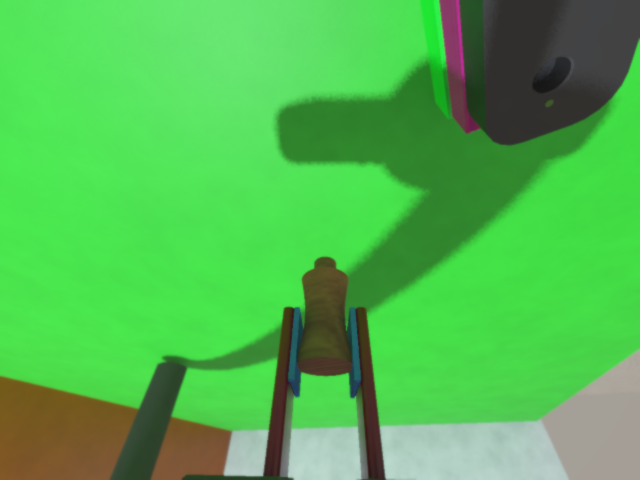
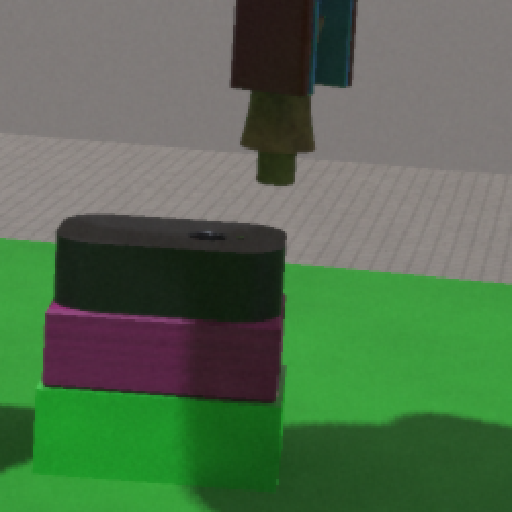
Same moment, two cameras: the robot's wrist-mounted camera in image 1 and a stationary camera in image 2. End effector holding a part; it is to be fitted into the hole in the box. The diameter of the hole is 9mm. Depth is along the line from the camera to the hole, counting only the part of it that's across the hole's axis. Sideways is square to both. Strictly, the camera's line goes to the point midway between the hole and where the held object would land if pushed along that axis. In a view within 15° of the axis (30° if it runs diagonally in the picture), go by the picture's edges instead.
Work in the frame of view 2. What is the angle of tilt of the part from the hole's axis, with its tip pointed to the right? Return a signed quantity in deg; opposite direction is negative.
0
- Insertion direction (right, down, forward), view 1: [0.02, -0.73, 0.68]
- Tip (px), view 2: (275, 182)
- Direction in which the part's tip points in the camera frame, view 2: [-0.05, 0.98, 0.17]
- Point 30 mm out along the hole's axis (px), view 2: (214, 112)
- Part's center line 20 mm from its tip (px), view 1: (324, 316)
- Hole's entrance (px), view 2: (207, 235)
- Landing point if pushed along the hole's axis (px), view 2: (267, 316)
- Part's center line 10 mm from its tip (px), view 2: (278, 134)
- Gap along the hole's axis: 28.2 mm
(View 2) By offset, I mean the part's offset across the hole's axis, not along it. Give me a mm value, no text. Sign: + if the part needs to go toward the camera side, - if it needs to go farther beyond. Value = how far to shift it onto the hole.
-79.0
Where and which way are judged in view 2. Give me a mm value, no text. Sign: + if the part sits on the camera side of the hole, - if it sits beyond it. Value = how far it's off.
79.0
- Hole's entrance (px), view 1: (552, 76)
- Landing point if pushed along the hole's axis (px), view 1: (325, 210)
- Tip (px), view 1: (325, 263)
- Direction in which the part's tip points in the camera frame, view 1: [0.02, -0.73, 0.68]
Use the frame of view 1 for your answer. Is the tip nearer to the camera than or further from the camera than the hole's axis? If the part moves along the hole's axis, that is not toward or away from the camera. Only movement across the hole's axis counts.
Further
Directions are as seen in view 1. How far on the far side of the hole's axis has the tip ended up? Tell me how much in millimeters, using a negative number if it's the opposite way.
+6.0
